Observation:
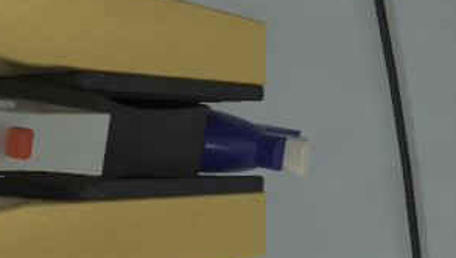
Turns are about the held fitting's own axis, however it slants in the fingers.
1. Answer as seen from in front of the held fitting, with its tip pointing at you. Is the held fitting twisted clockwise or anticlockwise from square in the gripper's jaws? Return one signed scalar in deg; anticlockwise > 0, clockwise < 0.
9

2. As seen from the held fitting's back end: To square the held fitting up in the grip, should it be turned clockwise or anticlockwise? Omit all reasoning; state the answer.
anticlockwise

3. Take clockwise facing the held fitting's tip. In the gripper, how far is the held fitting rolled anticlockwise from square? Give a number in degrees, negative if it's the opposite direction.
9

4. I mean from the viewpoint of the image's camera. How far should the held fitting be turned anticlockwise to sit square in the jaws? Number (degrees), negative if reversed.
9
